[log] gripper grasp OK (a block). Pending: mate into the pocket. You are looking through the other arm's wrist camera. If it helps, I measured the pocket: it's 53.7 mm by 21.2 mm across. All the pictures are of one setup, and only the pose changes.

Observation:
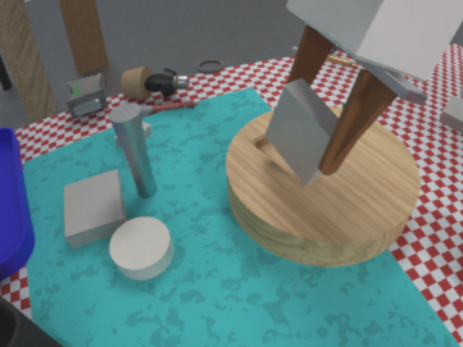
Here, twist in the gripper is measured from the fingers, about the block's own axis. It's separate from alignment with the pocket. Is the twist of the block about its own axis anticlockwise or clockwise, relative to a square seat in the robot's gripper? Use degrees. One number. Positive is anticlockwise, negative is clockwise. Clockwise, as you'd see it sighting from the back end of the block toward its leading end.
+19.2
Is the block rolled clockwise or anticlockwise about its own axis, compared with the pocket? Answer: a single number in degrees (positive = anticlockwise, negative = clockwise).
-0.1
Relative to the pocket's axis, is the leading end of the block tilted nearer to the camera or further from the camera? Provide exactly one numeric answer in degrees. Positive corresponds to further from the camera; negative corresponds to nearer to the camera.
+15.4
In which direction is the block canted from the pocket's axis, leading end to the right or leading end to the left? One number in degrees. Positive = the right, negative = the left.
-13.1
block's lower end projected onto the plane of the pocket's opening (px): (291, 165)
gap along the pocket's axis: 9.2 mm

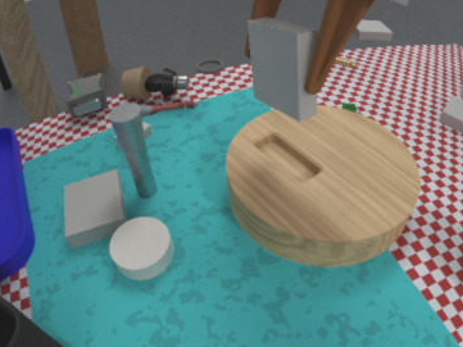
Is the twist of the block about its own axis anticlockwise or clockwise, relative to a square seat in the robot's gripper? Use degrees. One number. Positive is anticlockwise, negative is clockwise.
-2.9
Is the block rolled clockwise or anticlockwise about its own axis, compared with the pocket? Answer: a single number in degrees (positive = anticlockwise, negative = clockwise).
-2.8
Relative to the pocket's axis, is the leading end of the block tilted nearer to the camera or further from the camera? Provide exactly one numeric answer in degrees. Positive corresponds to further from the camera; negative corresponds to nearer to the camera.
-7.0
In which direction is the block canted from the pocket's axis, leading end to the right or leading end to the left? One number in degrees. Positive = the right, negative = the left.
+5.8
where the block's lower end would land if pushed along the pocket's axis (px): (280, 158)
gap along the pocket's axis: 46.0 mm

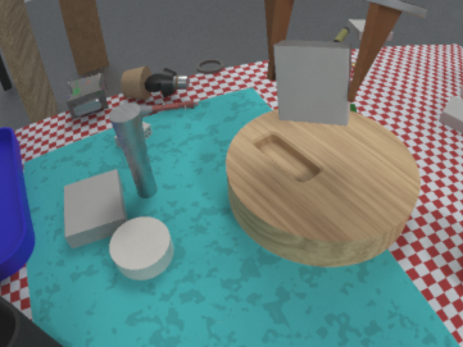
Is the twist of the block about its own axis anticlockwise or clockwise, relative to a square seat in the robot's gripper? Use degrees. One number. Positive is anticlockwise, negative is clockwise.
+5.7
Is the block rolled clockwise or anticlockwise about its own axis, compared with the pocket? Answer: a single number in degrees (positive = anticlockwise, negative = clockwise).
+32.6
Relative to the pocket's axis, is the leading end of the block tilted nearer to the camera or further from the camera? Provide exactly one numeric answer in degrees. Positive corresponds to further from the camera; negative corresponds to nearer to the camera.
-8.6
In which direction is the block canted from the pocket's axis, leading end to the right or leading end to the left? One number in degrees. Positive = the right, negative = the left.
+7.6
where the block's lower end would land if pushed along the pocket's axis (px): (309, 150)
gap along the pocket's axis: 29.9 mm

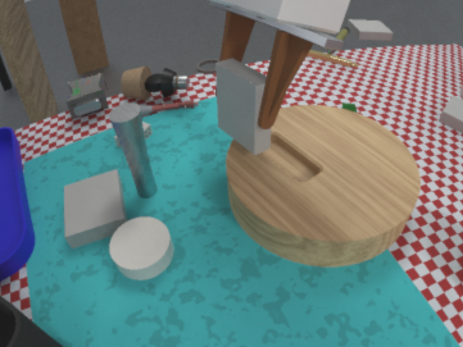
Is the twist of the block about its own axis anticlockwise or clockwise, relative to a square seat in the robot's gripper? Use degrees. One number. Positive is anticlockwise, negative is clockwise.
0.0
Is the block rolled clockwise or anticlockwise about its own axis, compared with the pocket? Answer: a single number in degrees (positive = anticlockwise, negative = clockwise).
-1.0
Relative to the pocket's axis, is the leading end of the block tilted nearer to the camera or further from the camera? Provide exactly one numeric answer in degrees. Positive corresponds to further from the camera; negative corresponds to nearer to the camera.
-4.9
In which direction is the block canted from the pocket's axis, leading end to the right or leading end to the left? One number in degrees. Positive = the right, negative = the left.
-0.7
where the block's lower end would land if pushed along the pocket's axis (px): (243, 143)
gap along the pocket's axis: 6.6 mm

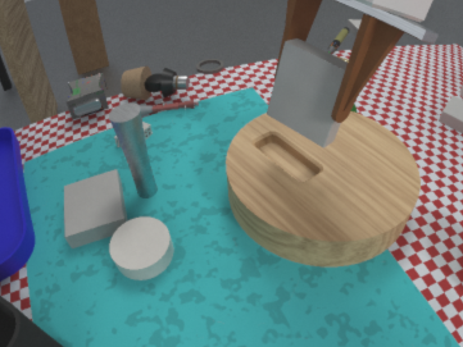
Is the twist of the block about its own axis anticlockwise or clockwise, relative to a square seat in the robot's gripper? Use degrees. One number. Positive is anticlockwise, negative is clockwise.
+14.2
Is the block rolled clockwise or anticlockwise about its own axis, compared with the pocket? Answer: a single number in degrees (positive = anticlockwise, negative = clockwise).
+11.8
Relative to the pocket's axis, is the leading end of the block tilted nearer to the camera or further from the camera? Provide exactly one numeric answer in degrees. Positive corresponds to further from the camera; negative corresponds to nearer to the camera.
-5.6
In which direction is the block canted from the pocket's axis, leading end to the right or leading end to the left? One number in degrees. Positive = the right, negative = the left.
-9.6
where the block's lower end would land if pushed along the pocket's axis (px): (296, 160)
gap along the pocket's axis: 30.5 mm

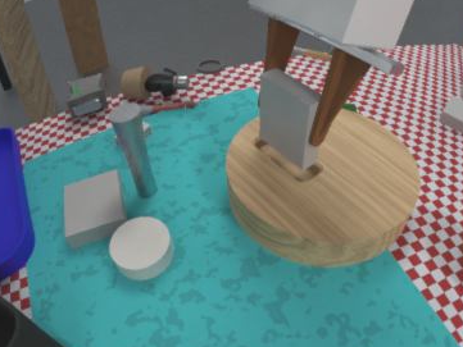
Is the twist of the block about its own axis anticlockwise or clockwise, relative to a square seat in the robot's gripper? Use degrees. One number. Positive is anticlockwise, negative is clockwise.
0.0
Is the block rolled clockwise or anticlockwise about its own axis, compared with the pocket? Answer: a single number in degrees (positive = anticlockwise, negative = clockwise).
0.0
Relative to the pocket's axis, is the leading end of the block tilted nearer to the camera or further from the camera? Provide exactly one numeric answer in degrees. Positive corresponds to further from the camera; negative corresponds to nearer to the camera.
0.0
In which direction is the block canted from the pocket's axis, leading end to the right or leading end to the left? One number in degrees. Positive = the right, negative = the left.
0.0
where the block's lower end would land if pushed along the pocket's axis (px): (286, 154)
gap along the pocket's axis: 5.7 mm

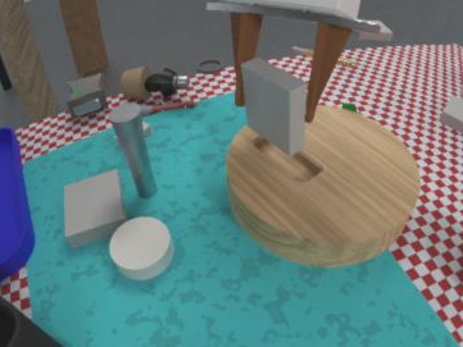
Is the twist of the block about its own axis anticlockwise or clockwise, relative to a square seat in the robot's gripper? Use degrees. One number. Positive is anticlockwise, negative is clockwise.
-23.7
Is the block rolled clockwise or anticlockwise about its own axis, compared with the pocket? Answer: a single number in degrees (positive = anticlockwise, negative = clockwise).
+1.3
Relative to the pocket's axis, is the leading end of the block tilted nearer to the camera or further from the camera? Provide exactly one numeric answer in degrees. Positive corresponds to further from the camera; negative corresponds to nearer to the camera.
+2.2
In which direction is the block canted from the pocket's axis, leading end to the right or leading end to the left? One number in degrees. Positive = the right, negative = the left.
+3.7
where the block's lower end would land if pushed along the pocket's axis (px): (274, 147)
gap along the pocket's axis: 11.1 mm

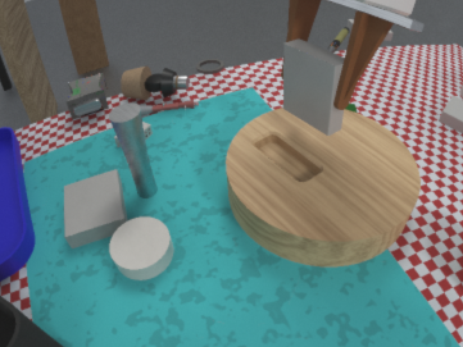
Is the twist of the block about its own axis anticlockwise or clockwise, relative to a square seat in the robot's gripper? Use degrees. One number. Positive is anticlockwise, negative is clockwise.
0.0
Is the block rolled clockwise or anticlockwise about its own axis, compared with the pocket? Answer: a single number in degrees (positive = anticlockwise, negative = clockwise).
0.0
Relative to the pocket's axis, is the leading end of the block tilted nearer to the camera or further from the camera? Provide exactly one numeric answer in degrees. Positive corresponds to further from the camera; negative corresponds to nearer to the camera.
-2.4
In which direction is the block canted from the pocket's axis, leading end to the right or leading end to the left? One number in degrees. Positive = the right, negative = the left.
+2.7
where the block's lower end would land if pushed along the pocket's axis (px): (308, 140)
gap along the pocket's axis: 21.2 mm
